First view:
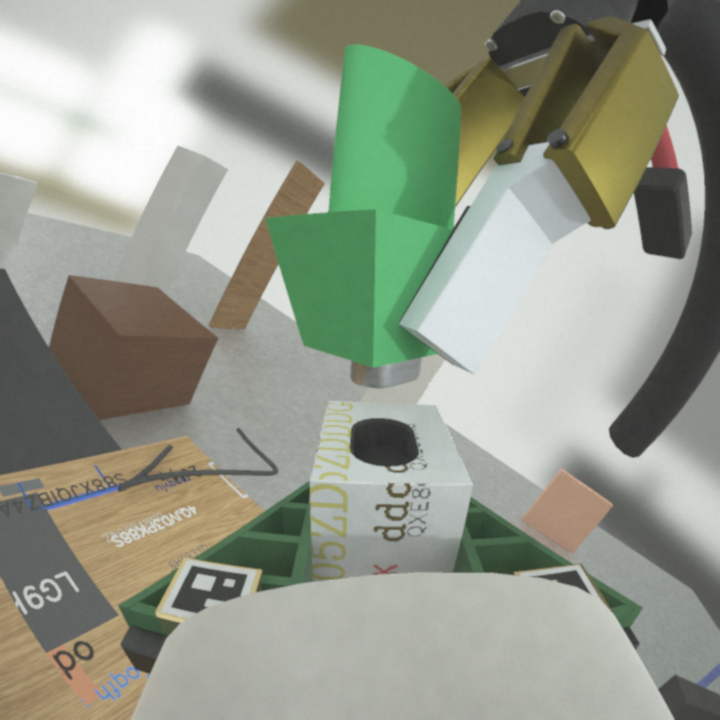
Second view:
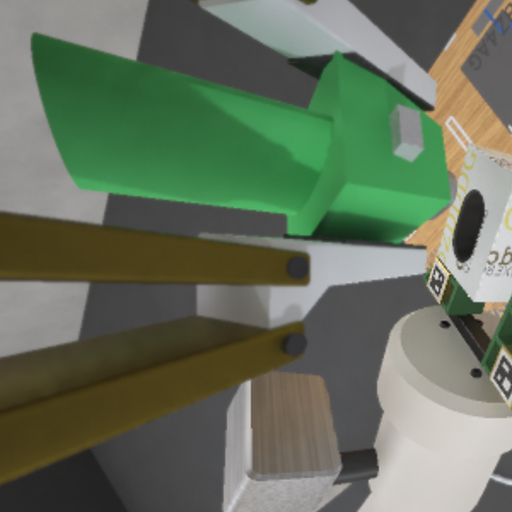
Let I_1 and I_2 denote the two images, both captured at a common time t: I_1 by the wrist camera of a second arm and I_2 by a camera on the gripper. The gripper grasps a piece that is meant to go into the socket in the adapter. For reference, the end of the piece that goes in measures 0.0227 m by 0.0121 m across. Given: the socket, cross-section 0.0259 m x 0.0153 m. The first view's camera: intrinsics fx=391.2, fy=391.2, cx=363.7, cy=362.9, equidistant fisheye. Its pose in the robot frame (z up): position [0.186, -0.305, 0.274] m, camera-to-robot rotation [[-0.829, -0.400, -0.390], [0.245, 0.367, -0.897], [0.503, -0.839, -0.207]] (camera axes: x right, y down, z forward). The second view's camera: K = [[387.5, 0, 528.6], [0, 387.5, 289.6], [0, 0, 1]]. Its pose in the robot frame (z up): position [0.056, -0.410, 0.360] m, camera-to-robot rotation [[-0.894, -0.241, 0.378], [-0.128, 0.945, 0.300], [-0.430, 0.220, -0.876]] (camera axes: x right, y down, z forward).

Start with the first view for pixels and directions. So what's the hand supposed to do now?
Roll the piece 42.9° counterclockwise, as seen from its back end. Move the piece 9.4 mm towards the camera. Then push it straight in.
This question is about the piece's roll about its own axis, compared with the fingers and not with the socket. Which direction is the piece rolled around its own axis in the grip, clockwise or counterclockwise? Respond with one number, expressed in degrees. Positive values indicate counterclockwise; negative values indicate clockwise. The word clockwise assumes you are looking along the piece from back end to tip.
21.4
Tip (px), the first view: [386, 378]
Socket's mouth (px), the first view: [383, 439]
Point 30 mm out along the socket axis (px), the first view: [391, 323]
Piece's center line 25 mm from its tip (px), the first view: [395, 284]
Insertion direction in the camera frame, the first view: [-0.05, 0.96, 0.27]
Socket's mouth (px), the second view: [467, 226]
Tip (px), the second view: [440, 196]
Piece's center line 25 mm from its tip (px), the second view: [363, 182]
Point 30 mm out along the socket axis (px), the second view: [385, 216]
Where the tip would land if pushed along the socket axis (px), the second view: [475, 203]
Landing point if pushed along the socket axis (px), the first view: [382, 424]
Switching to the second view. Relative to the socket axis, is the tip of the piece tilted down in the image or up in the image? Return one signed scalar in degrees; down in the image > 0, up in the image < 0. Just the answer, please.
0.5
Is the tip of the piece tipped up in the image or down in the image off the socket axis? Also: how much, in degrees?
0.5° down
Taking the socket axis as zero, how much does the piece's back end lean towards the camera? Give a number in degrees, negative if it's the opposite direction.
2.3
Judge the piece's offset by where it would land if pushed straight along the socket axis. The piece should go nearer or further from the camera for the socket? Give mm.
Further, 3.5 mm.
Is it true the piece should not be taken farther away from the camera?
No
